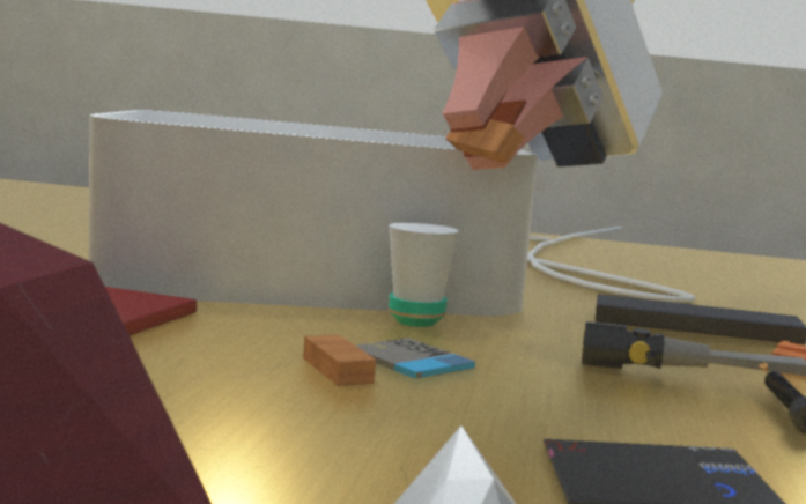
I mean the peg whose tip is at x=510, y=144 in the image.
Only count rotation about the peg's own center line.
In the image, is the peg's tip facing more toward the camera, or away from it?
Toward
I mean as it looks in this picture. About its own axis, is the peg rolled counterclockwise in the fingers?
Yes
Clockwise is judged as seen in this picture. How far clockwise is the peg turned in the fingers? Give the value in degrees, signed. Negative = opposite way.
-17
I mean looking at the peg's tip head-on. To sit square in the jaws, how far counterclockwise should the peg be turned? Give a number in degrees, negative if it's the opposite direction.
-17
